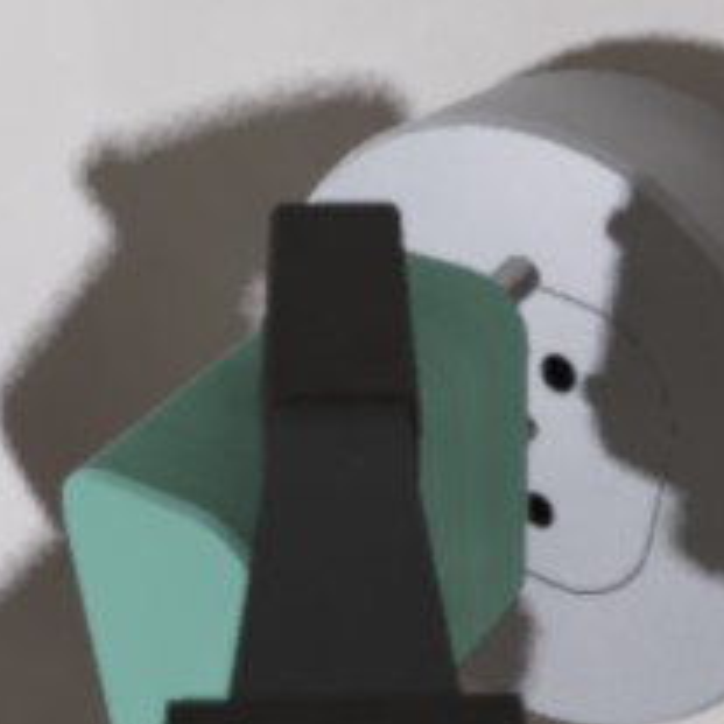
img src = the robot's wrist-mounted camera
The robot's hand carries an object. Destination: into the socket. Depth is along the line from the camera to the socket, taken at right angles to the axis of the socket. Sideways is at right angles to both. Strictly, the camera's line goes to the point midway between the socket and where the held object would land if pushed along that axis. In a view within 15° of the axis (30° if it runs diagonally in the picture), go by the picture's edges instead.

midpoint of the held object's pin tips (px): (523, 350)
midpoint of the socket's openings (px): (547, 444)
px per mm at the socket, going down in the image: 8.6
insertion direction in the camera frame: [0.64, -0.43, 0.64]
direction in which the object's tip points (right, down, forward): [0.56, -0.55, 0.62]
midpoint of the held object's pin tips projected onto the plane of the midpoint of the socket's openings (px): (570, 321)
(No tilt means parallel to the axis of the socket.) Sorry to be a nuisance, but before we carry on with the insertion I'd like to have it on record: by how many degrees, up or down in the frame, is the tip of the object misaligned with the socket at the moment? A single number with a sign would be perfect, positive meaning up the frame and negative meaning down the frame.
+9°
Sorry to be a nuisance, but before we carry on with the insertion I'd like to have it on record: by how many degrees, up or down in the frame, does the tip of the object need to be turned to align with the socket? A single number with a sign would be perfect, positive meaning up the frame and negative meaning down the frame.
-9°
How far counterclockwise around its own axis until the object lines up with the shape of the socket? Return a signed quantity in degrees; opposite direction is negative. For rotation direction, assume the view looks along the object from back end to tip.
-4
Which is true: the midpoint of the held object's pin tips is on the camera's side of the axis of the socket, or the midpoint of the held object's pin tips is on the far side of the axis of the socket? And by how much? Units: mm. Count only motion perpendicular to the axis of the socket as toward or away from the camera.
12.9 mm to the camera's side
